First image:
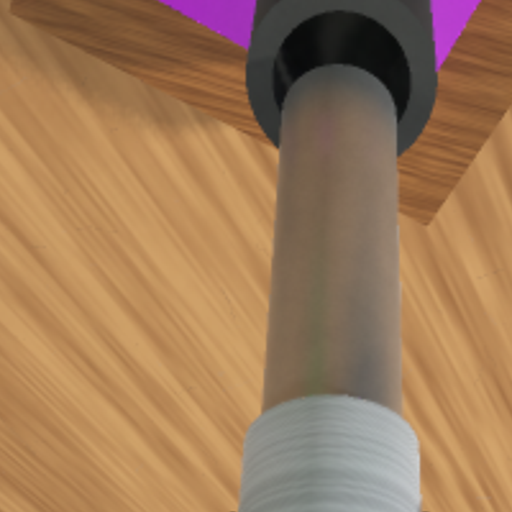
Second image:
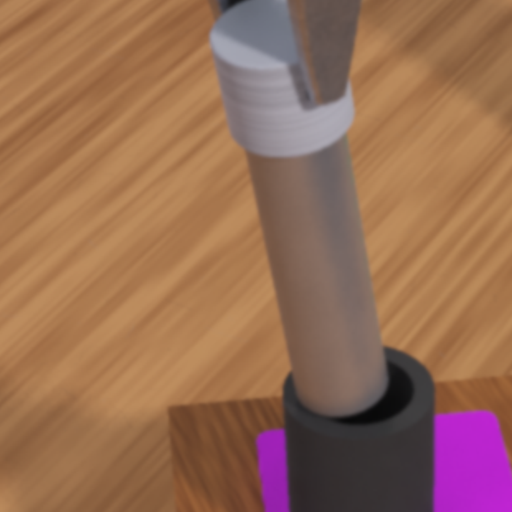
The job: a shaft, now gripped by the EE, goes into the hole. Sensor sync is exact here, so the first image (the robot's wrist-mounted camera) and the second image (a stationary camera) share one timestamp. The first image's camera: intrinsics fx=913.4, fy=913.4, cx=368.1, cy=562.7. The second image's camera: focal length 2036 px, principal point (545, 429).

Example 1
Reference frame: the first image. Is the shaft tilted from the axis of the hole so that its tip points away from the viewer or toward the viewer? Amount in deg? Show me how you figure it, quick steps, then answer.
If it were straight, the shaft would be seen about 28° from end-on
It's seen about 36° from end-on
Its back end leans 36 - 28 = 8° away from the viewer, so its tip points toward the viewer
Final answer: toward, 8 degrees
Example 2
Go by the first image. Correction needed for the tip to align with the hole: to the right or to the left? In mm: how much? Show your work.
Tip at (339, 118), hole at (341, 85)
Gap along the axis ≈ 4.1 mm
Pushed straight in, it lands at (339, 108)
Its miss has a component of 1.3 px to the left
Scale that way ≈ 4.73 px/mm
Offset = 1.3 / 4.73 = 0.3 mm
Final answer: right, 0.3 mm
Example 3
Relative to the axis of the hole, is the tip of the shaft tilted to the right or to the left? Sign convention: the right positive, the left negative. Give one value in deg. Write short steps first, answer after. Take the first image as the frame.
Tip at (339, 118)
50 mm back along its center line: (335, 293)
If it were straight, that would be at (333, 263)
The difference has a component of 2.5 px to the right
At about 5.49 px/mm, that's 2.5 / 5.49 = 0.5 mm
Its back end leans asin(0.5 / 50) = 1° that way, so its tip points to the left
Final answer: -1
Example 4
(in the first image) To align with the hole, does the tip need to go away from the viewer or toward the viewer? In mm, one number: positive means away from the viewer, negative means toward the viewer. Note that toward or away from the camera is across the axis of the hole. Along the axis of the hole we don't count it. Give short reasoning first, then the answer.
The first image: tip at (339, 118), hole at (341, 85)
The second image: tip at (341, 383), hole at (358, 389)
Let g be the gap along the axis, d the offset away from the first image's camera, and s the offset to the right in the first image
s ≈ -0.3 mm
In the first image it looks 6.3 mm out along the axis: 0.44 g + 0.9 d = 6.3
In the second image it looks 1.7 mm out along the axis: 0.78 g - 0.33 d - 0.53 s = 1.7
Solving: g = 4.1 mm, d = 5.0 mm
Final answer: -5.0
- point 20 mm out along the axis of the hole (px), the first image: (339, 135)
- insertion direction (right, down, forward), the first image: [0.00, -0.81, 0.59]
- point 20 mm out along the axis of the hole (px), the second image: (357, 329)
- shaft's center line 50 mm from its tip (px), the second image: (313, 235)
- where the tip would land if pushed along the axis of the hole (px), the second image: (342, 395)
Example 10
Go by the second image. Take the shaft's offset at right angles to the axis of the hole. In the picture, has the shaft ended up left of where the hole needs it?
Yes
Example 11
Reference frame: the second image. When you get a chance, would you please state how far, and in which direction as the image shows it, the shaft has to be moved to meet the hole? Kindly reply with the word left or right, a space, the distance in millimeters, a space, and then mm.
right 4.4 mm
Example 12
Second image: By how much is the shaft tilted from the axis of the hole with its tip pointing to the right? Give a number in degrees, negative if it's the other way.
+6
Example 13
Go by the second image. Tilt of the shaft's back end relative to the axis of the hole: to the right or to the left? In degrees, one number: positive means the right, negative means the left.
-6
